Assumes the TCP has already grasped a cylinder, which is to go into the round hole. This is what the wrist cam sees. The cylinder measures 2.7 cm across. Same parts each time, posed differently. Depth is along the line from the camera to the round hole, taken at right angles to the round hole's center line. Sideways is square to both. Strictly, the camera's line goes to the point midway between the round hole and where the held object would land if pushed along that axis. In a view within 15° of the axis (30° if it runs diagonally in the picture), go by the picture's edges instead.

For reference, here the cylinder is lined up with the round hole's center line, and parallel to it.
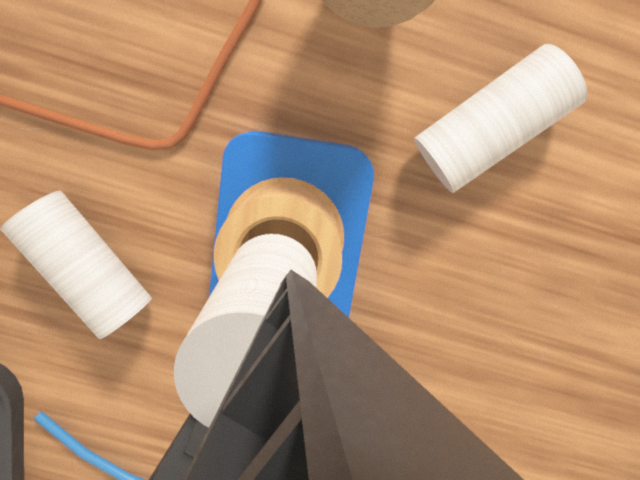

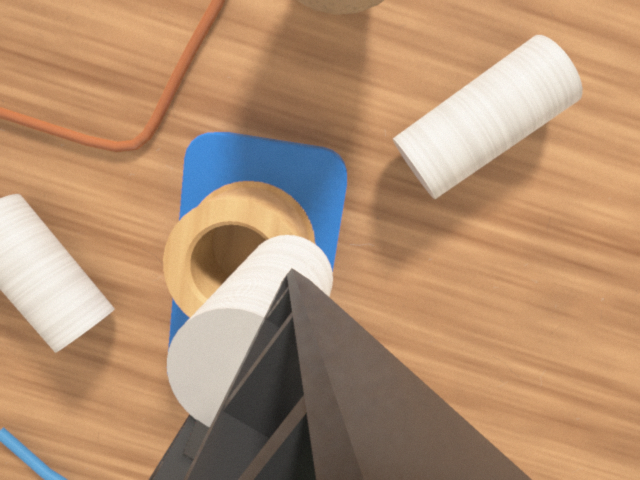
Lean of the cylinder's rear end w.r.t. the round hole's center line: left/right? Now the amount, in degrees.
3° left
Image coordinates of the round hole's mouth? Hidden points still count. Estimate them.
(232, 269)
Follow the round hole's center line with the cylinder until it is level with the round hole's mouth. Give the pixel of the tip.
(289, 276)
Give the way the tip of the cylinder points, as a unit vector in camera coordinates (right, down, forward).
[0.12, -0.24, 0.96]

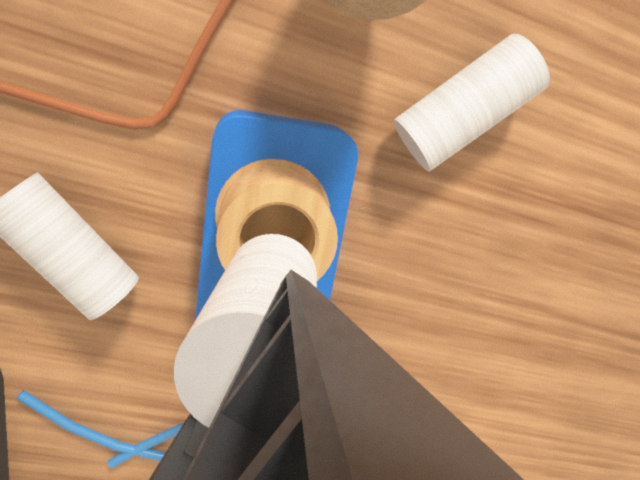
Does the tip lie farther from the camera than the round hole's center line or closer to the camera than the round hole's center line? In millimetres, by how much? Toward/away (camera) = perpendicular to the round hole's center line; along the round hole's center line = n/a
0 mm
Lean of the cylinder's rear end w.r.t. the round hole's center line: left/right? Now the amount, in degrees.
8° left
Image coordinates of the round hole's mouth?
(277, 242)
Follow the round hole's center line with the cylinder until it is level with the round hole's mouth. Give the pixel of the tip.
(268, 242)
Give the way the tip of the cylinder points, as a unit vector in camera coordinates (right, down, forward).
[0.00, -0.26, 0.97]

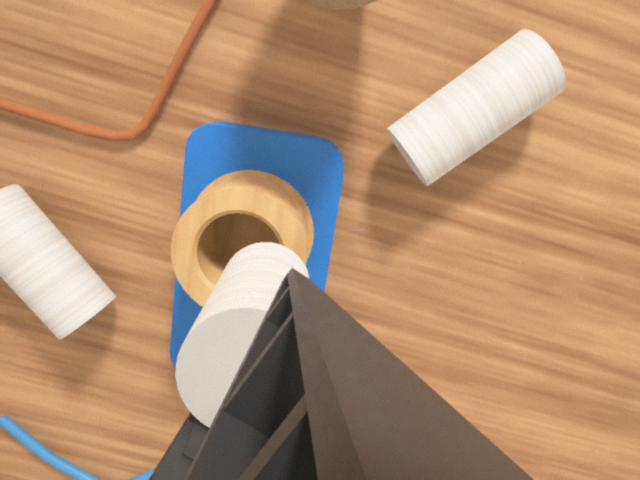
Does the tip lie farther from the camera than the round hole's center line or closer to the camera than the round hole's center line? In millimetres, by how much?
2 mm farther
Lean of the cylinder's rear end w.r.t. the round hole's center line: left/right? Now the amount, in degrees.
1° right
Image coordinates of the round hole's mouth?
(238, 255)
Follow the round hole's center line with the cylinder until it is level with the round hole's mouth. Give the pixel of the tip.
(269, 274)
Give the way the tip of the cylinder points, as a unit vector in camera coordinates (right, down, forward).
[-0.05, -0.21, 0.98]

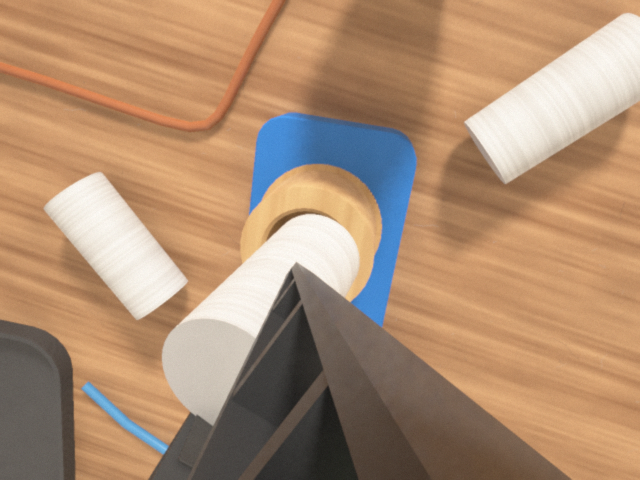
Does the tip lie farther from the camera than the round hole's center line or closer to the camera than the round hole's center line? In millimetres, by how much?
5 mm closer
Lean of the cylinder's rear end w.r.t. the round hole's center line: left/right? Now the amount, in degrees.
7° left
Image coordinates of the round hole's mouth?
(306, 253)
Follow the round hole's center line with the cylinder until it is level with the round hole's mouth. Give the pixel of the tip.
(320, 244)
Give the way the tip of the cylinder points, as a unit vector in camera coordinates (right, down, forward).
[0.30, -0.38, 0.88]

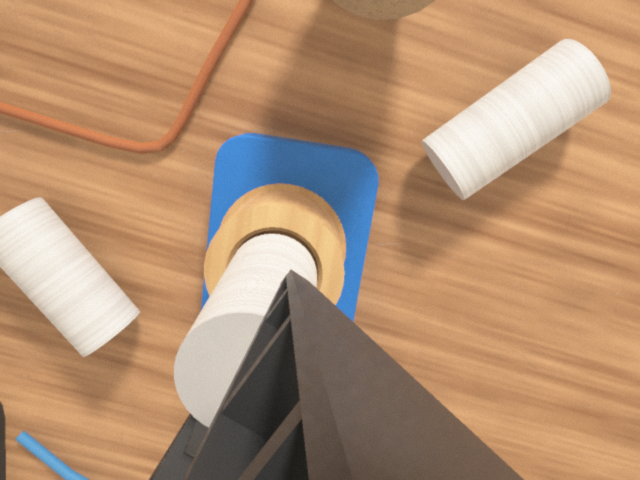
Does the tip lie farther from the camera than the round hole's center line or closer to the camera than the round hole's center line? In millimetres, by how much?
0 mm
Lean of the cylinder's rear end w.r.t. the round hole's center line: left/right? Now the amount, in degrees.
0°
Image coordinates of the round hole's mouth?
(274, 274)
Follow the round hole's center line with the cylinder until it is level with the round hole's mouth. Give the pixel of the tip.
(274, 273)
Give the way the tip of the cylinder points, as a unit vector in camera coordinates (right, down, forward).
[0.00, -0.26, 0.97]

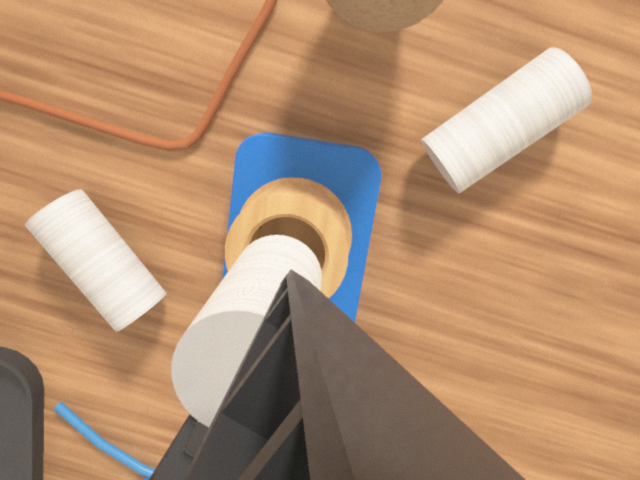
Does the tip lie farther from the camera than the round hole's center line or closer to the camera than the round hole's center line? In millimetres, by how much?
0 mm
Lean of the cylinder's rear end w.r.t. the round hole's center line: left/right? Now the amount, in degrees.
0°
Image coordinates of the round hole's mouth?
(286, 255)
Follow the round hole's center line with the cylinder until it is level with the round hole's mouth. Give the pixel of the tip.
(286, 255)
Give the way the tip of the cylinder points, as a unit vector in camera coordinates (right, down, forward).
[0.04, -0.25, 0.97]

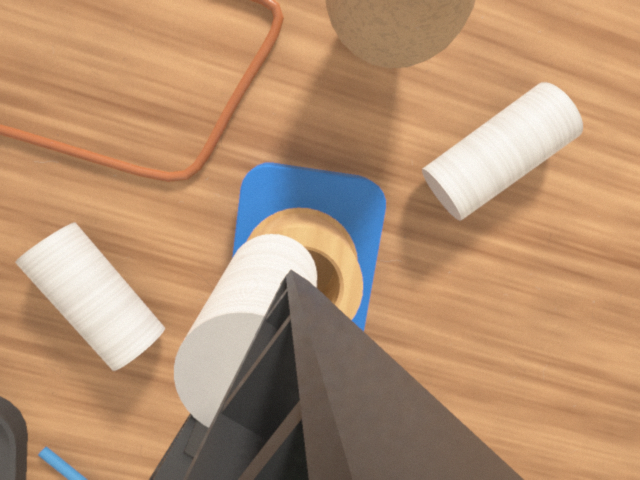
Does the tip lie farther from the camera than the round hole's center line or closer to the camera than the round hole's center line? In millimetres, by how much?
10 mm closer
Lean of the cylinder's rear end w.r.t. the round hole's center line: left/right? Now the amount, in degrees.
3° left
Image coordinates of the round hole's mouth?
(301, 288)
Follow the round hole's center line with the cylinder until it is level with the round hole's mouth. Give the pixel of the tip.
(275, 260)
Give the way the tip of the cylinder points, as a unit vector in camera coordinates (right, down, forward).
[0.00, -0.26, 0.97]
